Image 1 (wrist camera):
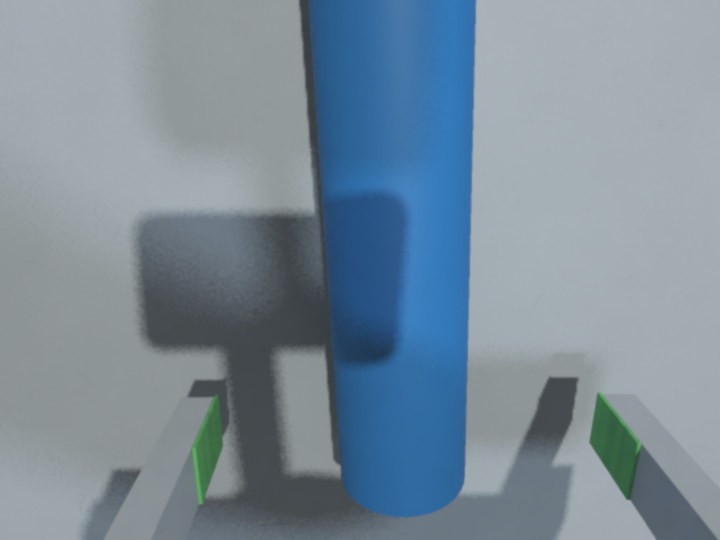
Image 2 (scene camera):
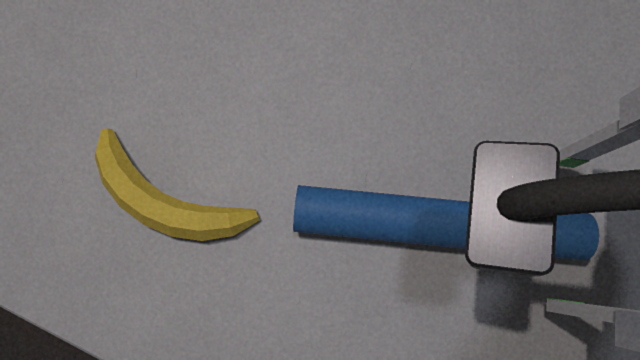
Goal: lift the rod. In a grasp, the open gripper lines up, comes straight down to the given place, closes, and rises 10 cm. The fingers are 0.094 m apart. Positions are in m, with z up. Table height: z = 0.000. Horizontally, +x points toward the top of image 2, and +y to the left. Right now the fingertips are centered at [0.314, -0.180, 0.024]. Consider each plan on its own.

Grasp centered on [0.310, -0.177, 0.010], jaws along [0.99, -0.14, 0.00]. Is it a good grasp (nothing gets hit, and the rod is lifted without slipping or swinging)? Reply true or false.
true

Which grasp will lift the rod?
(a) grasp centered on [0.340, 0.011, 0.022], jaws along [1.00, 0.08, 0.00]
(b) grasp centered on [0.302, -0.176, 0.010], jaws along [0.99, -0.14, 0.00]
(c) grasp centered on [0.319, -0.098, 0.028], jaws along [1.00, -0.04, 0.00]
(b)

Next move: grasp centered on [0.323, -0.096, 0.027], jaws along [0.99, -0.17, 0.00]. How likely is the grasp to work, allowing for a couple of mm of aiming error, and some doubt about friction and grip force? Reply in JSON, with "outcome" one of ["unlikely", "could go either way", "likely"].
{"outcome": "could go either way"}

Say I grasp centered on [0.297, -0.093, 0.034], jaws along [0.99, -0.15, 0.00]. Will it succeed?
No.

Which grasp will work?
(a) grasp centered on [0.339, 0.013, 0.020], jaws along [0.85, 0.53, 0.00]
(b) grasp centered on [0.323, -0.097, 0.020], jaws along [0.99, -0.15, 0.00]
(b)
